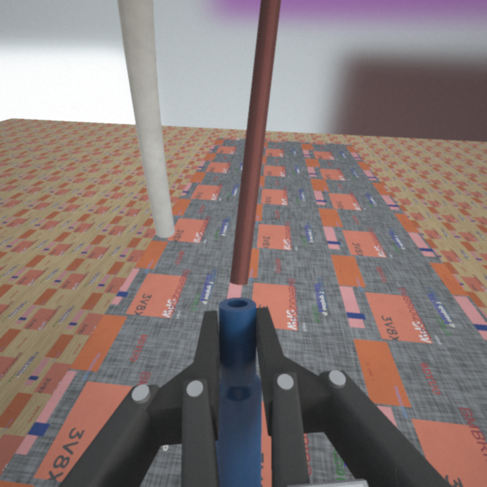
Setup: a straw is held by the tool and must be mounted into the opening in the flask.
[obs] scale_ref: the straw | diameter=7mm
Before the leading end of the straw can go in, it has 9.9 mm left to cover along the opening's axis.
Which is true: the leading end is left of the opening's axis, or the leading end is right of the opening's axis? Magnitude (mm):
0.5 mm right
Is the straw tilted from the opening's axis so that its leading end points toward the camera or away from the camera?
Toward
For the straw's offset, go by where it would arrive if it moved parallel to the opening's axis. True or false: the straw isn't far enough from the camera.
True
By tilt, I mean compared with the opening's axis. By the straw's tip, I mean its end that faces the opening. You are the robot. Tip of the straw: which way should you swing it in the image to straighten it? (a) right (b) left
a
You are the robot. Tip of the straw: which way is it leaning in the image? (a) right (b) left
b
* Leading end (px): [238, 282]
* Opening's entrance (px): [237, 303]
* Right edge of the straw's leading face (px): [247, 283]
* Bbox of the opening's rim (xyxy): [227, 300, 247, 307]
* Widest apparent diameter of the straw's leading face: 18 px
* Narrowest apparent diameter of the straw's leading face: 5 px
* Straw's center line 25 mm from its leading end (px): [246, 217]
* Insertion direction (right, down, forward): [0.00, 0.99, 0.14]
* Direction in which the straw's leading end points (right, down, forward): [-0.11, 0.99, 0.10]
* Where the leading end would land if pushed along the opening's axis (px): [238, 307]
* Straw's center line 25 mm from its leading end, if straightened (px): [238, 217]
